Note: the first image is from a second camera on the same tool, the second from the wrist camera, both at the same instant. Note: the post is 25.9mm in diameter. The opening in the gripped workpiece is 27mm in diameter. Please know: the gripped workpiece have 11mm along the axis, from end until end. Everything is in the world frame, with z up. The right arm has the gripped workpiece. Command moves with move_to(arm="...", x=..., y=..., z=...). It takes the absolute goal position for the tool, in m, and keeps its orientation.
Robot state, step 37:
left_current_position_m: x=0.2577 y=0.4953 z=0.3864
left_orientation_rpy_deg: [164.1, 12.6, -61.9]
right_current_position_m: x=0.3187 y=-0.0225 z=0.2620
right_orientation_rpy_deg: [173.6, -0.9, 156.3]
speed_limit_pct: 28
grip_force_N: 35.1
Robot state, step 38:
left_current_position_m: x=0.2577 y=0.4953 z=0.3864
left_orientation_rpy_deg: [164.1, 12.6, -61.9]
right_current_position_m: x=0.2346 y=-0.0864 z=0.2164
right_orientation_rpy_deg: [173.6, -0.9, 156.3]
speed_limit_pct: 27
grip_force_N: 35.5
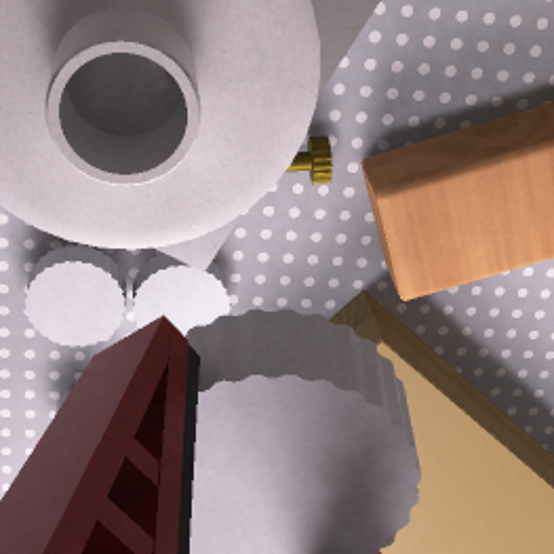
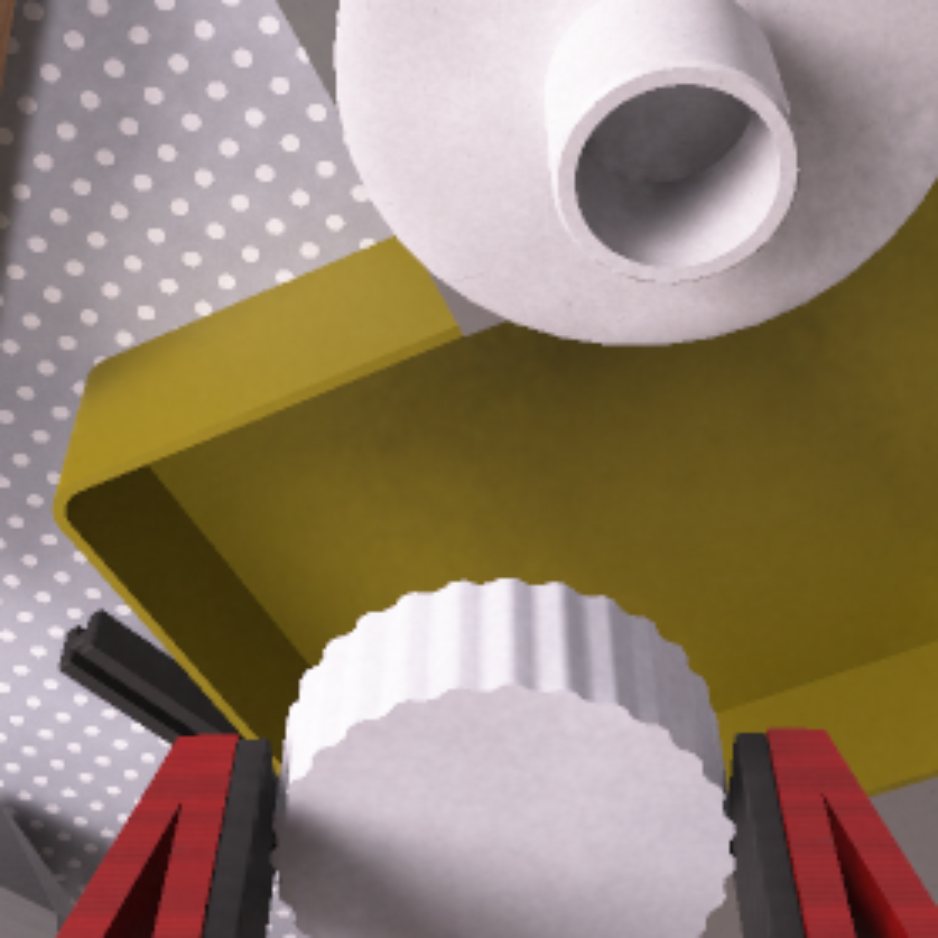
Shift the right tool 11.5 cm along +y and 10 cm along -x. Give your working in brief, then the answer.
Now at x=0.2346 y=-0.0864 z=0.2164
Move by x=-0.1000 y=0.1150 z=0.0000
x: 0.2346 - 0.1000 = 0.1346
y: -0.0864 + 0.1150 = 0.0286
z: 0.2164 + 0.0000 = 0.2164
Final answer: move_to(arm="right", x=0.1346, y=0.0286, z=0.2164)
